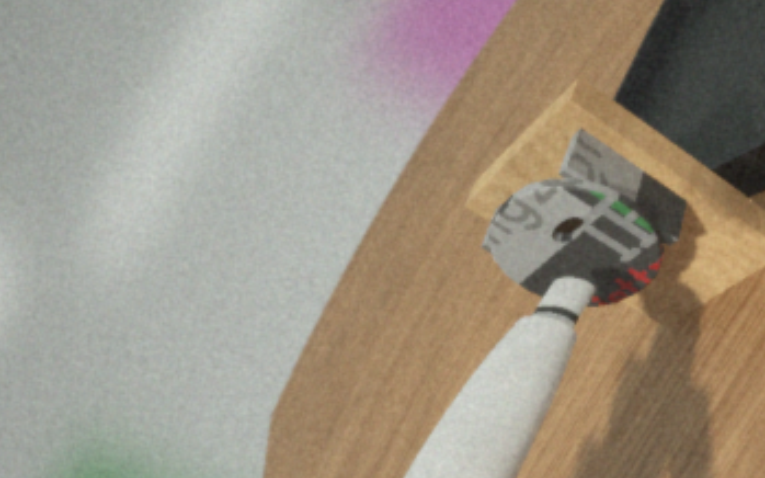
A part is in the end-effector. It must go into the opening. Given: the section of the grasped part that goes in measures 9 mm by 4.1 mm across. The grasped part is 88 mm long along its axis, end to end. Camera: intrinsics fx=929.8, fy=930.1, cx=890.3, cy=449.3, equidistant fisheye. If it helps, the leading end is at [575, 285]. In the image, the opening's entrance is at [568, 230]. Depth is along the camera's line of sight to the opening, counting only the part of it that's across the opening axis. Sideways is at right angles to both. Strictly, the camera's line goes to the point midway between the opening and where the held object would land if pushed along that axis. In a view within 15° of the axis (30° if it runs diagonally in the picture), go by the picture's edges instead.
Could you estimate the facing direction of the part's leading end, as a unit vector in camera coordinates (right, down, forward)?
[0.16, -0.73, 0.66]
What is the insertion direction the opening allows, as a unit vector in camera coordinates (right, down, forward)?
[0.03, -0.87, 0.49]
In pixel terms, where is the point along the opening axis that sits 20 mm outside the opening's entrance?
[542, 312]
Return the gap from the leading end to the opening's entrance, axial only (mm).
11
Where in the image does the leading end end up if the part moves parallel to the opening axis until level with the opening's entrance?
[587, 242]
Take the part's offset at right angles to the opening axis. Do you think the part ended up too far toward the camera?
No
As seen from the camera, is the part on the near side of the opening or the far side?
far
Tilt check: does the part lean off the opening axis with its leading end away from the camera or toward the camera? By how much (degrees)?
8° away
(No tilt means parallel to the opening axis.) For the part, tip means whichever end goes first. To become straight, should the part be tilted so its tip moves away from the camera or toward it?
It should be tilted so its tip moves toward the camera.
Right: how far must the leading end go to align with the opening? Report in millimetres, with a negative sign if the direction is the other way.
-4
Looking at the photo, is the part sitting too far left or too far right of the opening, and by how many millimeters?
Too far right, 4 mm
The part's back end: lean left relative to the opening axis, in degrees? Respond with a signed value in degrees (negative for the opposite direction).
13
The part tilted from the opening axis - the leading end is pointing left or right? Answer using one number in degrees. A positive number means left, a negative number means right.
-13
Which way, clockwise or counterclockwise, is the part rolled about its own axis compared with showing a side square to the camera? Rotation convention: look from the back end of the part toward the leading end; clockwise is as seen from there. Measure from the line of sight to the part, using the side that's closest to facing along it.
Counterclockwise
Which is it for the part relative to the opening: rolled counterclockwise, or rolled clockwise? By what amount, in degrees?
42° clockwise
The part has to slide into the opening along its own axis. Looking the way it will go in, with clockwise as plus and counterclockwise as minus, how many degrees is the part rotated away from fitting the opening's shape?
+42°
